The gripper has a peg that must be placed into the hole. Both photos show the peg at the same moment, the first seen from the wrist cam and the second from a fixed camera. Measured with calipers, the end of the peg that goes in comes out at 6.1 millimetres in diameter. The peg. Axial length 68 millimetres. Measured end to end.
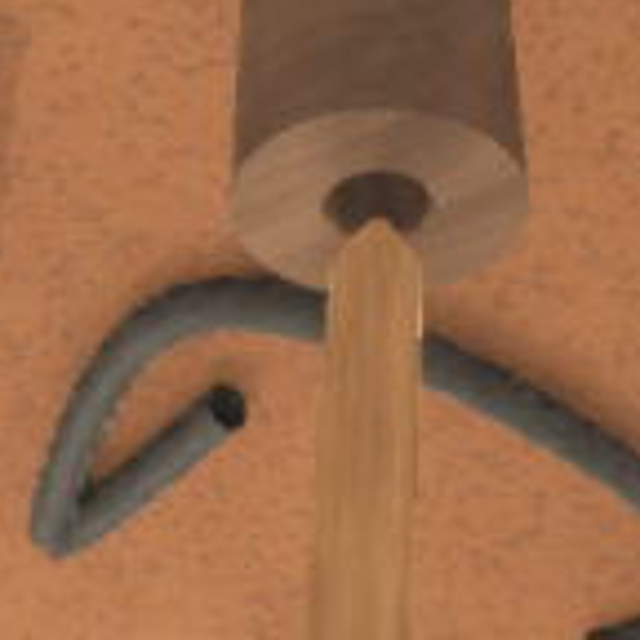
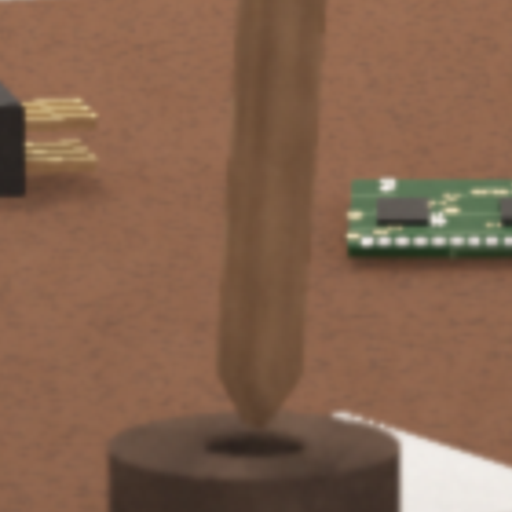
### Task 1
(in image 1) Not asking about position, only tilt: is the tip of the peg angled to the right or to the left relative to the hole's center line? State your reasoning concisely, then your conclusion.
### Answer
Tip at (378, 224)
20 mm back along its center line: (363, 514)
If it were straight, that would be at (384, 520)
The difference has a component of 20.6 px to the left
At about 17.21 px/mm, that's 20.6 / 17.21 = 1.2 mm
Its rear end leans asin(1.2 / 20) = 3° that way, so its tip points to the right
=> Right
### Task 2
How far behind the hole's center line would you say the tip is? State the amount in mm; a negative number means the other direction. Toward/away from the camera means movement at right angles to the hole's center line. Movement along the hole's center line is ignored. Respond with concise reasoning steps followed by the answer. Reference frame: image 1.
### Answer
Image 1: tip at (378, 224), hole at (379, 207)
Image 2: tip at (255, 424), hole at (254, 444)
Let g be the gap along the axis, d the offset away from image 1's camera, and s the offset to the right in image 1
s ≈ -0.1 mm
In image 1 it looks 1.1 mm out along the axis: 0.81 g + 0.59 d = 1.1
In image 2 it looks 0.1 mm across the axis (right is positive): -0.71 d - 0.71 s = 0.1
Solving: g = 1.4 mm, d = 0.0 mm
=> 0.0
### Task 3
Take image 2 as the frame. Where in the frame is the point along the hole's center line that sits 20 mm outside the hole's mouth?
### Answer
(253, 160)
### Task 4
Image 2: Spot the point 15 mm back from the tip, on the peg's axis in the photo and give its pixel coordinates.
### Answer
(268, 211)
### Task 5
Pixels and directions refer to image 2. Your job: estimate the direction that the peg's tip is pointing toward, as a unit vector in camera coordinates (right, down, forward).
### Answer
[-0.04, 0.98, 0.22]
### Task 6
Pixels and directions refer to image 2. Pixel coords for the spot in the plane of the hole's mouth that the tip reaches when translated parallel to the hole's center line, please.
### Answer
(255, 444)
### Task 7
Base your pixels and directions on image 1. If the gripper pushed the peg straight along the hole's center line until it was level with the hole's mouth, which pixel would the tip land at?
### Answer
(378, 207)
